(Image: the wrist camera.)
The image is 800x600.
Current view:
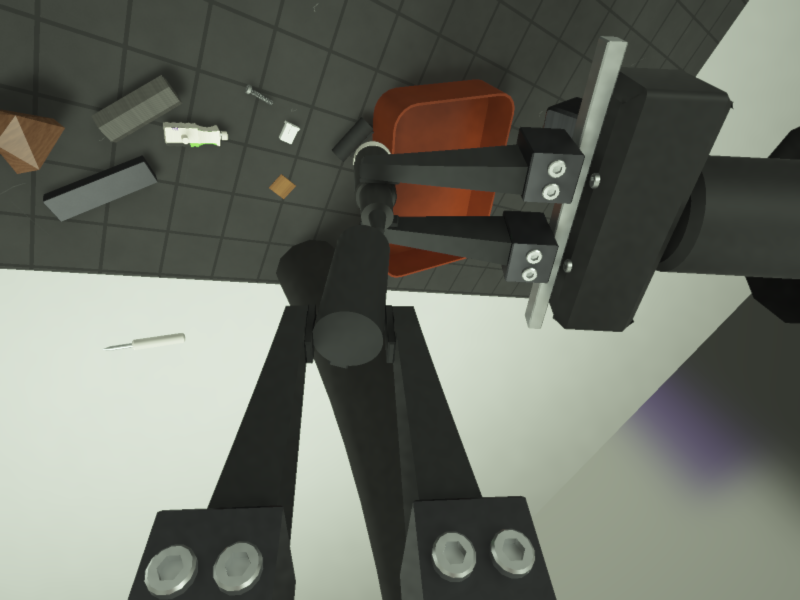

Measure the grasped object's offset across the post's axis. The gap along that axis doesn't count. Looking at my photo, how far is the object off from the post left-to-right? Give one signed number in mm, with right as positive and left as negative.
-5.3 mm
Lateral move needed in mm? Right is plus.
5.3 mm
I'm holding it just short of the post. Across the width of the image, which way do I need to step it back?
To the right.
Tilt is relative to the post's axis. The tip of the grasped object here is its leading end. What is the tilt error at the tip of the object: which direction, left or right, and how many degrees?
Right, 6°
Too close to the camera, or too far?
Too close.
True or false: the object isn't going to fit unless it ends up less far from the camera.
False
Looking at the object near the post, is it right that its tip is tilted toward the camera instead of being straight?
No
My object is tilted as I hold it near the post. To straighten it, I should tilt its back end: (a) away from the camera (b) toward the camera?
a
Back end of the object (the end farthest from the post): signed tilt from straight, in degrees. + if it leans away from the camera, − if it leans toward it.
-4°
